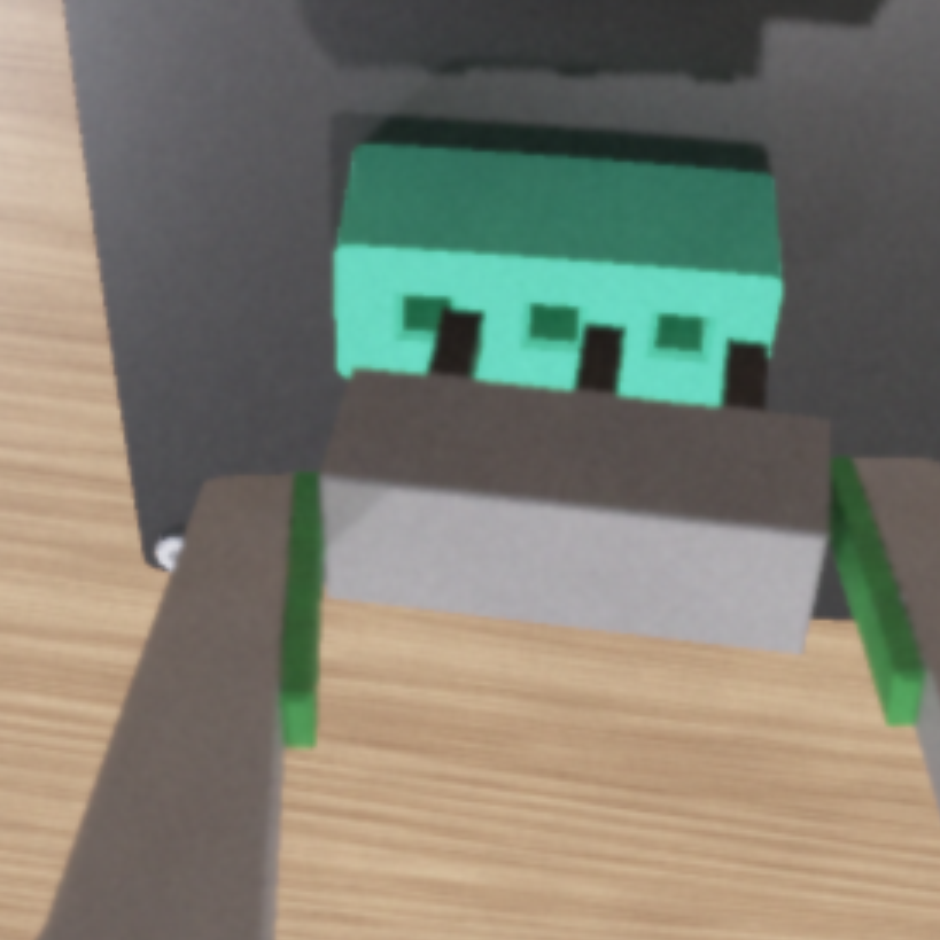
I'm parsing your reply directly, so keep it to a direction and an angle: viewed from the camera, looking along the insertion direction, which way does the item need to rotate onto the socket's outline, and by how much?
clockwise 2°

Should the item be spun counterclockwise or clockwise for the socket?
Clockwise

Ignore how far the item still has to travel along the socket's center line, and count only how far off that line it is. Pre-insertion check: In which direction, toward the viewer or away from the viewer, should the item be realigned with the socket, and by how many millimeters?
Away from the viewer, 12.1 mm

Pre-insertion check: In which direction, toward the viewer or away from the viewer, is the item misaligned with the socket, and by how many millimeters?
Toward the viewer, 12.1 mm

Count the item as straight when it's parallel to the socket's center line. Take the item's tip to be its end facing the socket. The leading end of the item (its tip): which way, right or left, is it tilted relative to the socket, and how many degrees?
Right, 5°

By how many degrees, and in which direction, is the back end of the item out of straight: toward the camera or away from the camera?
5°, toward the camera

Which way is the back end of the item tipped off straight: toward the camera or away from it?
The back end is tipped toward the camera.

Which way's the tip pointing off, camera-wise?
Away from the camera.

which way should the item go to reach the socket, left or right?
left

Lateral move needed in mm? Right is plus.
-4.5 mm
